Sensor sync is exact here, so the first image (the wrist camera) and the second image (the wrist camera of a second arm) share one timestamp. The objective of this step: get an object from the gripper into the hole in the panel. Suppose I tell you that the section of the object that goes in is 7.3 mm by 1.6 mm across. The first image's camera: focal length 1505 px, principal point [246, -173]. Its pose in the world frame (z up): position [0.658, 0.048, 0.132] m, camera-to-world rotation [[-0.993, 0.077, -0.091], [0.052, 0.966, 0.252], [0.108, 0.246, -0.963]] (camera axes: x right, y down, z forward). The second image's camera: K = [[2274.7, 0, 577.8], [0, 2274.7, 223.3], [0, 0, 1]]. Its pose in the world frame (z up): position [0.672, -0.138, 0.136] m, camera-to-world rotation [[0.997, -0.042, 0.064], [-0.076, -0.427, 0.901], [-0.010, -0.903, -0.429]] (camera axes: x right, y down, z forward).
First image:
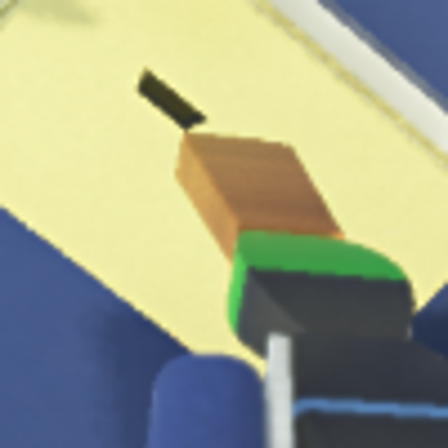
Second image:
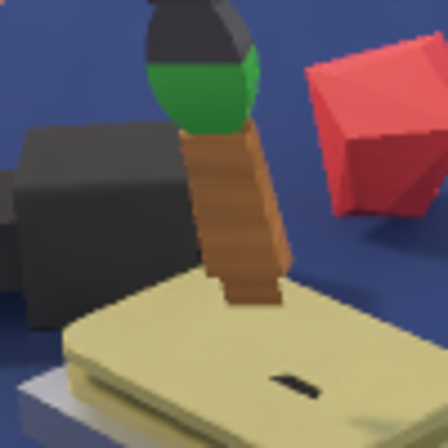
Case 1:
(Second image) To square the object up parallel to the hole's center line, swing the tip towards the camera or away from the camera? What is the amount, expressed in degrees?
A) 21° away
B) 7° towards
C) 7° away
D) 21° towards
B
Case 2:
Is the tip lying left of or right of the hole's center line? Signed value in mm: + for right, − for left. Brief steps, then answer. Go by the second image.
Tip at [257, 303], hole at [298, 385]
Gap along the axis ≈ 12.2 mm
Pushed straight in, it lands at [264, 391]
Its miss has a component of 34.6 px left
Scale that way ≈ 8.19 px/mm
Offset = 34.6 / 8.19 = 4.2 mm
Answer: -4.2
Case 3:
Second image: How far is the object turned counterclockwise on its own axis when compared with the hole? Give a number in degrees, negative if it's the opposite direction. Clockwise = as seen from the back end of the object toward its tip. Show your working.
Across its tip, its midline runs from [229, 303] to [285, 303]
Matched to the hole, that would run from [237, 294] to [276, 312]
So it's rolled about 32° counterclockwise
Answer: 32
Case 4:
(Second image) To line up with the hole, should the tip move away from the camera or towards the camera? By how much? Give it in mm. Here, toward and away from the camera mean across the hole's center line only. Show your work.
The second image: tip at [257, 303], hole at [298, 385]
The first image: tip at [222, 142], hole at [168, 102]
Let g be the gap along the axis, d the offset away from the second image's camera, and s the offset to the right in the second image
s ≈ -4.2 mm
In the second image it looks 10.2 mm out along the axis: 0.87 g + 0.49 d = 10.2
In the first image it looks 4.2 mm out along the axis: 0.42 g + 0.91 d + 0.02 s = 4.2
Solving: g = 12.3 mm, d = -1.0 mm
Answer: 1.0 mm away
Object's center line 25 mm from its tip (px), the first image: [289, 252]
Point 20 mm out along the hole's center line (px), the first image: [182, 202]
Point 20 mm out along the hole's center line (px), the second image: [288, 239]
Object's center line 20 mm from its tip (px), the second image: [225, 163]
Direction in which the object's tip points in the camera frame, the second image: [0.11, 0.83, 0.54]
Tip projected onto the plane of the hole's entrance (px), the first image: [210, 86]
